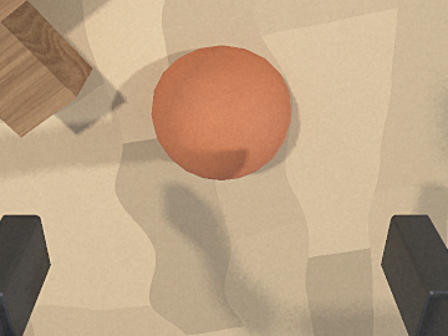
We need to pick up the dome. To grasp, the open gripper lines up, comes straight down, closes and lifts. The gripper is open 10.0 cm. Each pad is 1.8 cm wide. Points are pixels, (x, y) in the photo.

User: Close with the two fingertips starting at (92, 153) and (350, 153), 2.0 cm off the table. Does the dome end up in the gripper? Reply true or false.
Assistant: false
